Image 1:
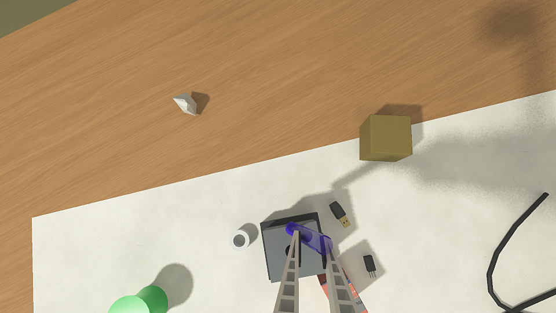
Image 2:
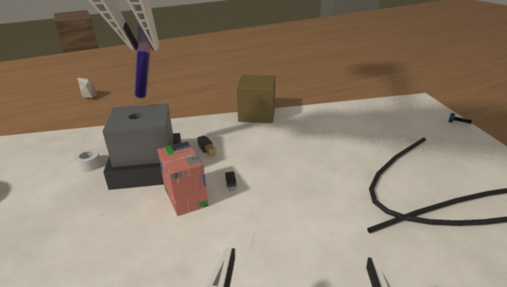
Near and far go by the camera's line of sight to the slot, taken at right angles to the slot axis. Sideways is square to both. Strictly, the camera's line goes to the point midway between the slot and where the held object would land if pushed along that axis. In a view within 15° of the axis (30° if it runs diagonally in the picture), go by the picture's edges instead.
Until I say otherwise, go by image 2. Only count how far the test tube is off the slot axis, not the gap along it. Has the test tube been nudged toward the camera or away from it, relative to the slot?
Away from it
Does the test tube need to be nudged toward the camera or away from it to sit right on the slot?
Toward it
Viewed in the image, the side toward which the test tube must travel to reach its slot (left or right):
Left
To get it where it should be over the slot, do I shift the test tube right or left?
left
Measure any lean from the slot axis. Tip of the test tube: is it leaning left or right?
Left.
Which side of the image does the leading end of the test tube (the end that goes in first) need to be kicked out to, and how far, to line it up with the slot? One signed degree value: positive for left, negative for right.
-13°
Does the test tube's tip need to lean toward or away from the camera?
It needs to lean toward the camera.
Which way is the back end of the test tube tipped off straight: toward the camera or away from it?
The back end is tipped toward the camera.
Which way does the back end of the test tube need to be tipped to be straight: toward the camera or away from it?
The back end needs to be tipped away from the camera.
